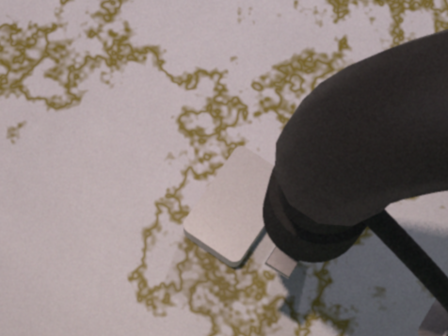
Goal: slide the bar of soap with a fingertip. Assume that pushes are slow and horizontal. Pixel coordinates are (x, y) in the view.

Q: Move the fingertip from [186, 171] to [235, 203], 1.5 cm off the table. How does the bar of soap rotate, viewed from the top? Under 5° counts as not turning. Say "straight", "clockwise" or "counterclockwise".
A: straight
